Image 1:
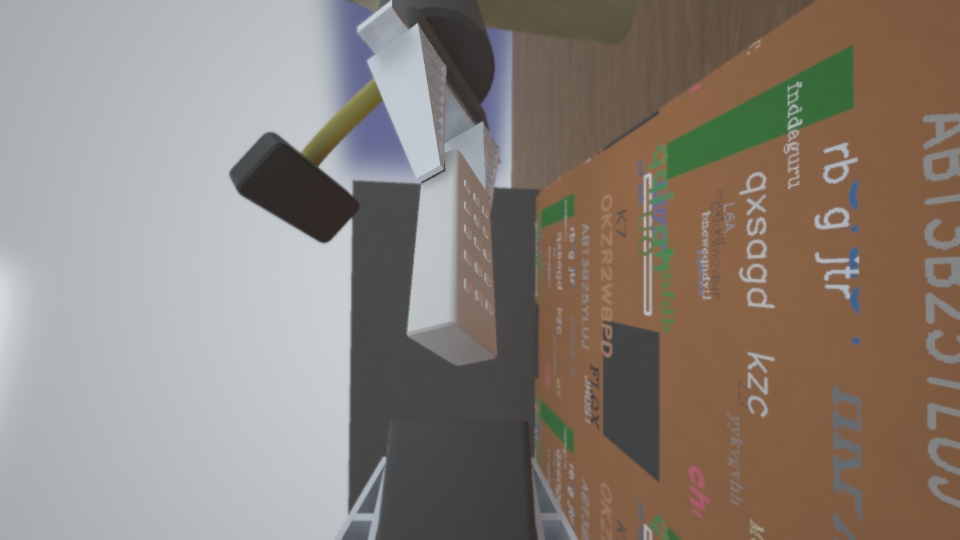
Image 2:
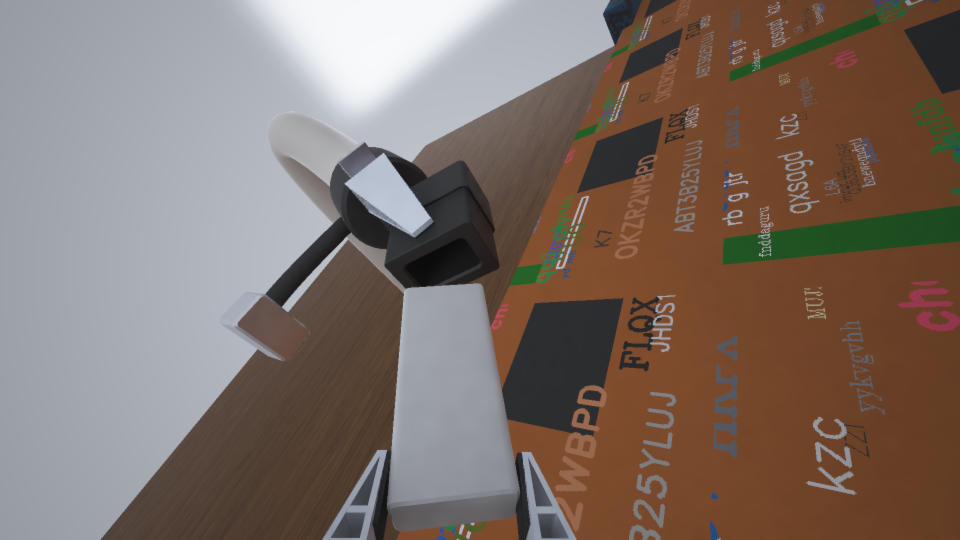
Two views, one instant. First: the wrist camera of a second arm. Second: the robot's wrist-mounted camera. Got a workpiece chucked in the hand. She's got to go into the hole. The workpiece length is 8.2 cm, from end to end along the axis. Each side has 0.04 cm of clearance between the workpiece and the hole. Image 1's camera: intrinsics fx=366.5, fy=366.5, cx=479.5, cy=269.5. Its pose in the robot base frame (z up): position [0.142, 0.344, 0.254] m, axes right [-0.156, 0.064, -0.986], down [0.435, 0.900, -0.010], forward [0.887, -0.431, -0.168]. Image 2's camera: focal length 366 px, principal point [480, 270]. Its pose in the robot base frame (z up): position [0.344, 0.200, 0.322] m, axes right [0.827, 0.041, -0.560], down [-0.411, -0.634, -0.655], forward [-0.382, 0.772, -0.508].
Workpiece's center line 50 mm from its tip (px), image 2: [450, 403]
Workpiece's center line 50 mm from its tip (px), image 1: [456, 233]
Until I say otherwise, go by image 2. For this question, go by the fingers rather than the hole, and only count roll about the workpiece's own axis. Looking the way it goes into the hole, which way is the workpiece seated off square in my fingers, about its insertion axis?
Counterclockwise
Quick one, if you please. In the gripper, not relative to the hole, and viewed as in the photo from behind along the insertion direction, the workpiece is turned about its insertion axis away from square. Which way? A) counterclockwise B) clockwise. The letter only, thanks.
A
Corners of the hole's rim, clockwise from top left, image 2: [403, 268], [463, 237], [482, 264], [424, 291]
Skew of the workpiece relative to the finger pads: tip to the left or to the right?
Left
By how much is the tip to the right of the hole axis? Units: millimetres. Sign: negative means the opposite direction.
+0.4
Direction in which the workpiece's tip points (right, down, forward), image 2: [-0.11, -0.61, 0.78]
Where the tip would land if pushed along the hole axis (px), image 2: [443, 261]
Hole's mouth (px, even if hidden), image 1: [459, 434]
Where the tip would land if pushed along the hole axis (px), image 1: [451, 435]
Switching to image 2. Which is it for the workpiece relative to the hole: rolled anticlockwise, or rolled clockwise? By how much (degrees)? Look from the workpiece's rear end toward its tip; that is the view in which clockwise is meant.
Clockwise, 29°
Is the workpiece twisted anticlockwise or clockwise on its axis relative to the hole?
Clockwise
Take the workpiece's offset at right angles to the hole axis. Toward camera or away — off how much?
3.0 mm toward the camera.
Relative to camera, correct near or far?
Far
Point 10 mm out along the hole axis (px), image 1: [460, 399]
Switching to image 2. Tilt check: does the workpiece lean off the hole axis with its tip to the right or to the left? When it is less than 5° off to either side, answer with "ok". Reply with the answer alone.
ok
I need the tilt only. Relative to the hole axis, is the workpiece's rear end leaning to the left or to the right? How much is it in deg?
Right, 1°
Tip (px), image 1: [455, 347]
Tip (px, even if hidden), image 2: [444, 300]
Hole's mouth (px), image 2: [443, 266]
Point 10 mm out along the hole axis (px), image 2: [443, 279]
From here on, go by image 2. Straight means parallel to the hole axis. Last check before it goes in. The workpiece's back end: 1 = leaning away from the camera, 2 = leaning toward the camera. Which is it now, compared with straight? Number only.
2
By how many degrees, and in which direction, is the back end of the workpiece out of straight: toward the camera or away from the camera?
2°, toward the camera
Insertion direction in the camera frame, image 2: [-0.09, -0.64, 0.76]
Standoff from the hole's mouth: 27.3 mm
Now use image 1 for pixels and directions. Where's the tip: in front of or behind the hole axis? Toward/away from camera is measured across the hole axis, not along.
Behind
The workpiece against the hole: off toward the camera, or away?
away
